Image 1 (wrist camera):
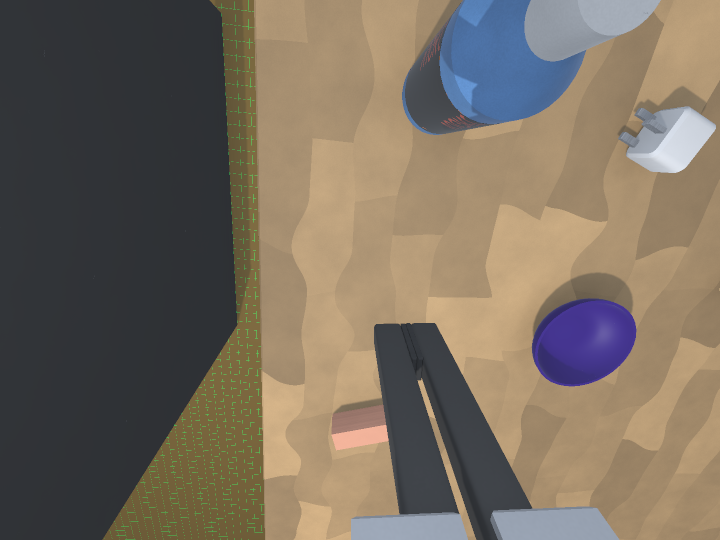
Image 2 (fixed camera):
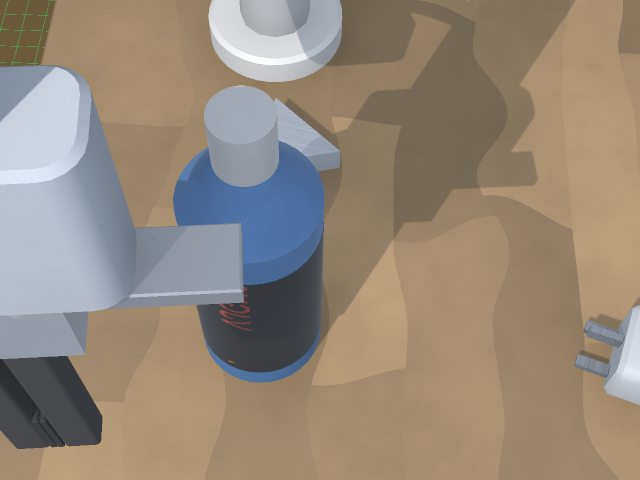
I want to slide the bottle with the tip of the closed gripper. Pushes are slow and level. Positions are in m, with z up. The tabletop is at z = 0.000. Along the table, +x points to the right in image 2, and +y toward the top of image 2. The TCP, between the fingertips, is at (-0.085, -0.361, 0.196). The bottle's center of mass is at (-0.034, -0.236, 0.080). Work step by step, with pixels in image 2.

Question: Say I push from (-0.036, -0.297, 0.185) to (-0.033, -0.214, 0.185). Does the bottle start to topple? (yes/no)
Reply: Center of mass: (255, 259)
Path: (228, 269) to (247, 89)
The push is 0.185 m up, and the edge of the base is 0.033 m past the center of mass.
Tipping takes table friction over about 0.2, and most tables have more.
Answer: yes
